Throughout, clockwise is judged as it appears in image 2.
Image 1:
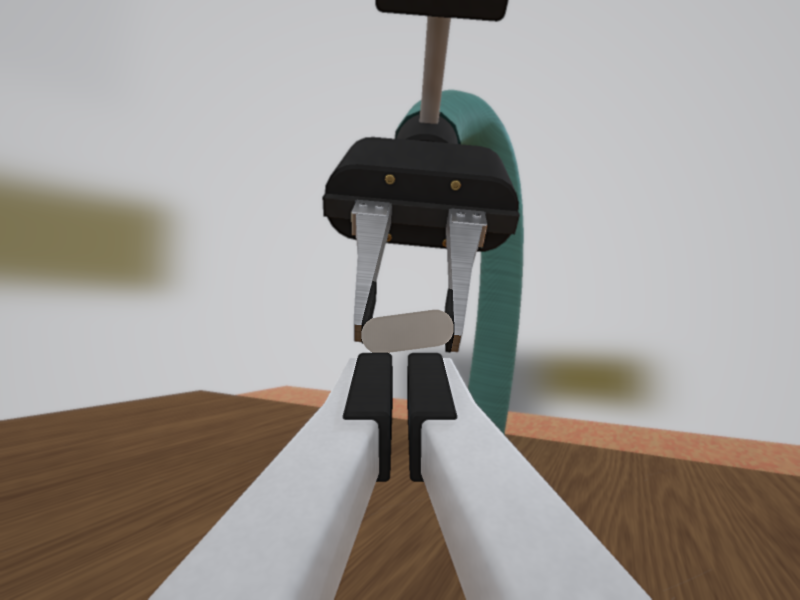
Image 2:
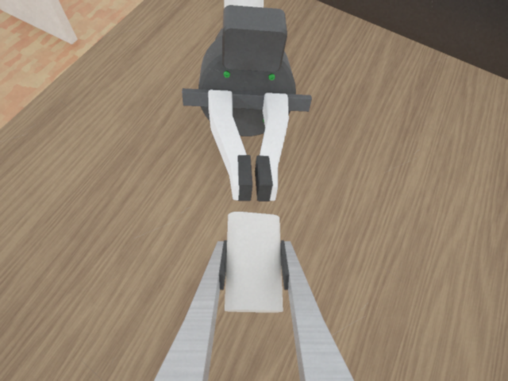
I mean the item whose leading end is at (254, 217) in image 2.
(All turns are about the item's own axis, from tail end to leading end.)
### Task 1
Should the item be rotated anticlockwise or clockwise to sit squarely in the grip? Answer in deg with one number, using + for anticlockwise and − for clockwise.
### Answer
13
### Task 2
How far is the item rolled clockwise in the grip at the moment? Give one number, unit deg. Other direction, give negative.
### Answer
13
